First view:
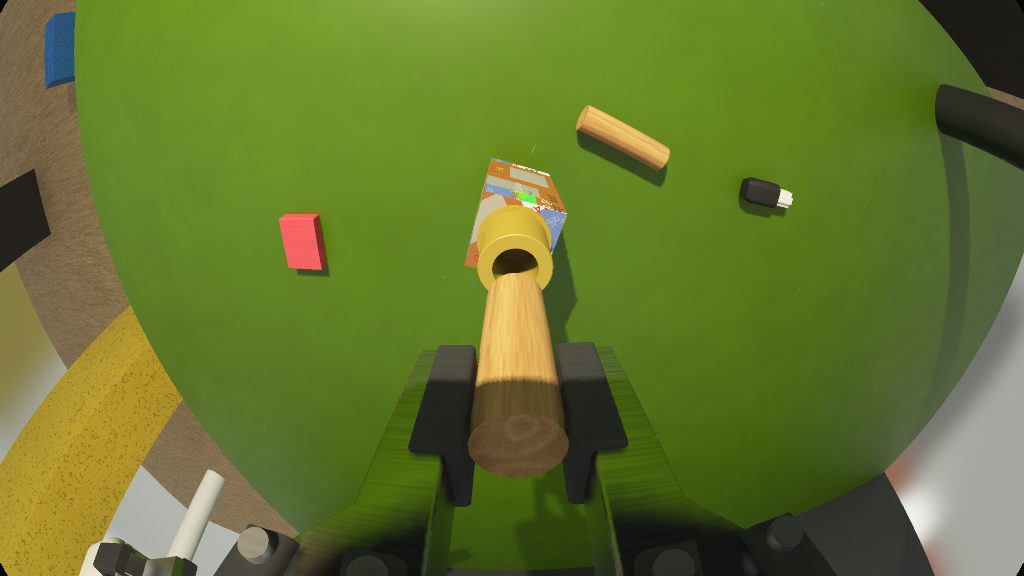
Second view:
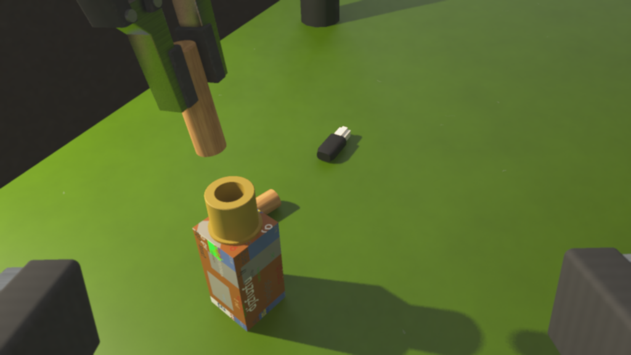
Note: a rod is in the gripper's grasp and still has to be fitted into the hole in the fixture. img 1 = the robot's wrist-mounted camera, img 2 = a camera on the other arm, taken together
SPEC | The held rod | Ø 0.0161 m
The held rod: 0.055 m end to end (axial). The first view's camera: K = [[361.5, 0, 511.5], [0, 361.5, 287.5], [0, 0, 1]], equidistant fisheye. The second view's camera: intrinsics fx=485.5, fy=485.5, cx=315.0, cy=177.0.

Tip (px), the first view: (515, 299)
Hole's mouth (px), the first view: (515, 269)
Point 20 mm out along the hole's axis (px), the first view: (516, 299)
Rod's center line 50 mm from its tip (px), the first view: (517, 426)
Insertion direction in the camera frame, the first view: [-0.01, -0.52, 0.85]
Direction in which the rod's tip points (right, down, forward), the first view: [0.00, -0.40, 0.91]
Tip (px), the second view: (211, 147)
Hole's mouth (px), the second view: (229, 191)
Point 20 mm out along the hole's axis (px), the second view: (224, 163)
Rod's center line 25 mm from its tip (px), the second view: (197, 105)
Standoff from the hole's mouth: 0.0290 m
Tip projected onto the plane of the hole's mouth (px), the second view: (219, 189)
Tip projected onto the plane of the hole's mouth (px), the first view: (513, 254)
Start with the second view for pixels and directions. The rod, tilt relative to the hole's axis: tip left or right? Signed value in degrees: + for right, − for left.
6
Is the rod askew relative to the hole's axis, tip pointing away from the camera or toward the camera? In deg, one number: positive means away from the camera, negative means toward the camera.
-4
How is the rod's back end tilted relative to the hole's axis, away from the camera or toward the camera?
Away
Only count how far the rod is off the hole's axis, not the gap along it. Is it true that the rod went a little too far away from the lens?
Yes
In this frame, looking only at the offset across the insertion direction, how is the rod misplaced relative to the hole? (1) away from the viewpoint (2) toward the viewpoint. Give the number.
1
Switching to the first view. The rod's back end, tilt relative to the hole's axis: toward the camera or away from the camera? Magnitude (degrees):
Toward, 8°
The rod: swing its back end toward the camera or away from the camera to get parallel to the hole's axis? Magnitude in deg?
Away, 8°
